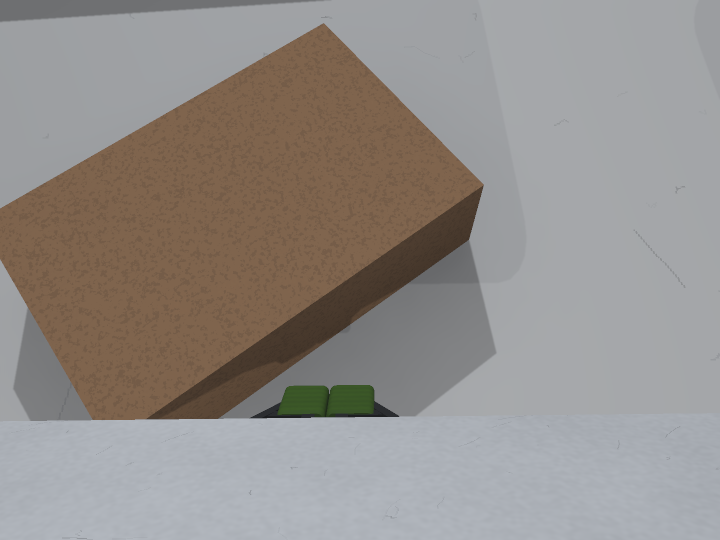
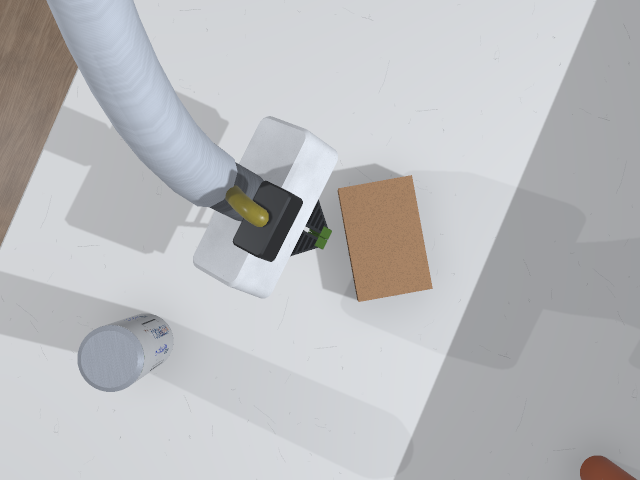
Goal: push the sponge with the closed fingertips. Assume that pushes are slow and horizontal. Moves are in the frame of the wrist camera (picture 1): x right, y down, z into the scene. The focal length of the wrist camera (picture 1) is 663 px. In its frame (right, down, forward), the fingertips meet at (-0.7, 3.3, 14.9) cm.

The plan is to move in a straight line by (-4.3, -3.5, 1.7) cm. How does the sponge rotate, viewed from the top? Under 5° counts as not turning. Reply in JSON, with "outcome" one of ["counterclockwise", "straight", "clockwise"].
{"outcome": "clockwise"}
